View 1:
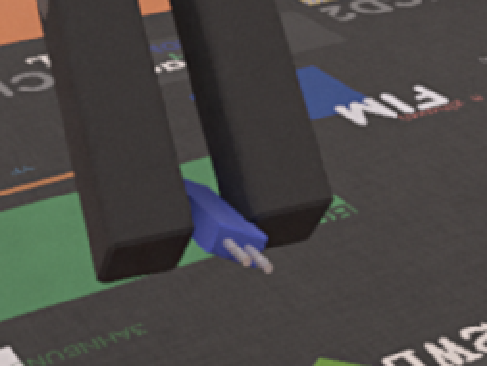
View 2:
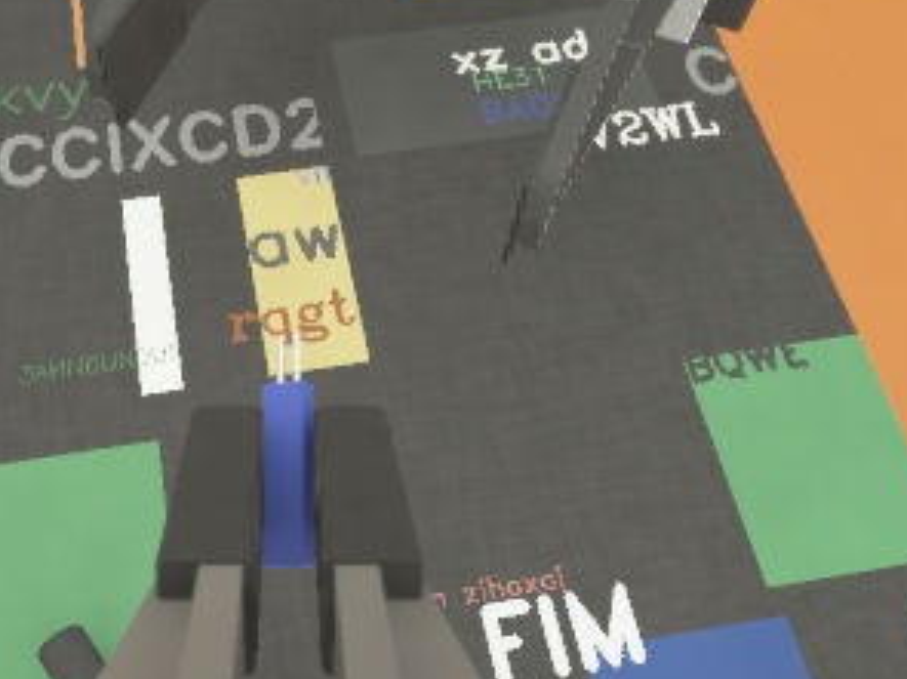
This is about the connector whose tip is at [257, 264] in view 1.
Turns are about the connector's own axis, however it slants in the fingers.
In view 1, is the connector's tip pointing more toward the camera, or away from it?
Toward
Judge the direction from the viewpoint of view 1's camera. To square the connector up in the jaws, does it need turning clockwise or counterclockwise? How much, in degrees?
Counterclockwise, 28 degrees
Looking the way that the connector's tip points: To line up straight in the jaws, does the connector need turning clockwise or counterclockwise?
Clockwise
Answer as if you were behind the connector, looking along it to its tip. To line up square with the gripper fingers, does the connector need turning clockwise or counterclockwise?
Clockwise
